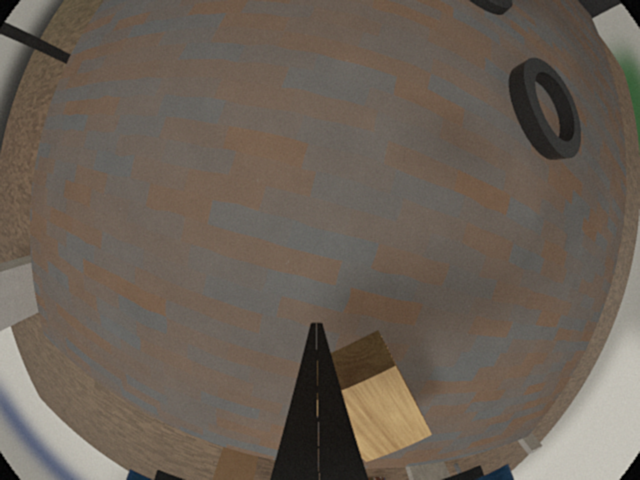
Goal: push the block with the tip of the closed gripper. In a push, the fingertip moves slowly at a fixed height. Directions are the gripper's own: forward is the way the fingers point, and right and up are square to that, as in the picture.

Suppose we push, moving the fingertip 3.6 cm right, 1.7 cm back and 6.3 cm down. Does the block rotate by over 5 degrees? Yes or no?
No
